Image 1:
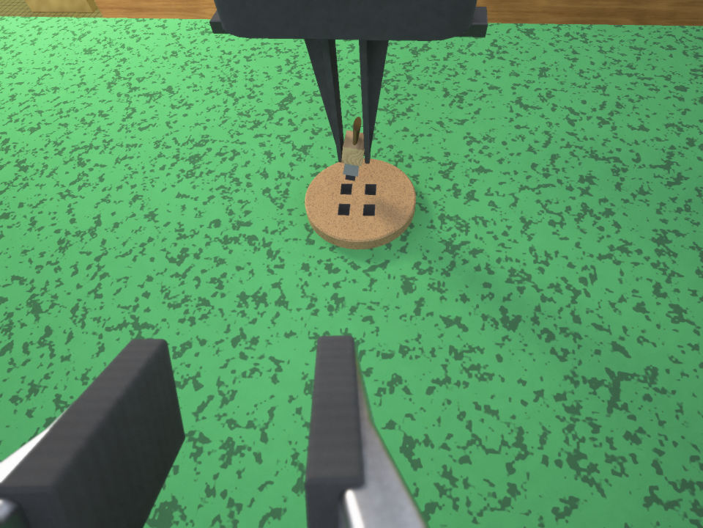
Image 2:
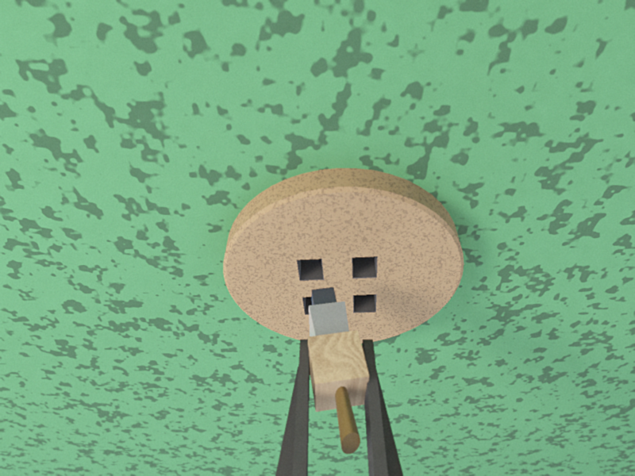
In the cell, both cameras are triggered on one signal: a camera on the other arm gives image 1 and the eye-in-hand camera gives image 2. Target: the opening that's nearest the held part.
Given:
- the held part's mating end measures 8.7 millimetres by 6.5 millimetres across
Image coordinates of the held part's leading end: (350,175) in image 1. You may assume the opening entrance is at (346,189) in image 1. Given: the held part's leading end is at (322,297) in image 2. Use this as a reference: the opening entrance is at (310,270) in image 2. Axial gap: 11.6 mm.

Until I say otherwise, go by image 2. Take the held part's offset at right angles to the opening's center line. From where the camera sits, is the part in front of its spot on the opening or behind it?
in front
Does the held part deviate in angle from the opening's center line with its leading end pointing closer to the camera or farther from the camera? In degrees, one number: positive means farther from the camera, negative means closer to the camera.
-0.4
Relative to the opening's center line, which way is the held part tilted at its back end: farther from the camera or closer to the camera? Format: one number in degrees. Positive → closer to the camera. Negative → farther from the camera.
-0.4
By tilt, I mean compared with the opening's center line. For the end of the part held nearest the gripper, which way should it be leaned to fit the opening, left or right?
left
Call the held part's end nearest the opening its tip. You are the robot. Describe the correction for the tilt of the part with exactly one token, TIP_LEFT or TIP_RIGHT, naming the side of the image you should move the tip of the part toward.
TIP_RIGHT
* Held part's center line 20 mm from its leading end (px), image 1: (353,153)
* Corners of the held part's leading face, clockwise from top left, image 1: (347,170), (356,172), (354,181), (345,179)
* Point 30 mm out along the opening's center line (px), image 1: (342,155)
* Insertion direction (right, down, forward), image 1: [0.06, 0.54, 0.84]
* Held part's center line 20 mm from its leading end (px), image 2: (334,357)
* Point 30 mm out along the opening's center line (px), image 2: (308,355)
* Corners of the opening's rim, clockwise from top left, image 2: (297,260), (321,259), (323,279), (300,280)
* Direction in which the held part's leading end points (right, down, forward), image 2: [-0.15, -0.70, 0.69]
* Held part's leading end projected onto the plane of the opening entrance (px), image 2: (322,267)
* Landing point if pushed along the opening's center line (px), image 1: (351,187)
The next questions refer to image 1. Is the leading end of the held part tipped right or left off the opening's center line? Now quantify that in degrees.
8.5° left
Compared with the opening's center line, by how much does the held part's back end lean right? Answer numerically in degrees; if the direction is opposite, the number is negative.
+8.5
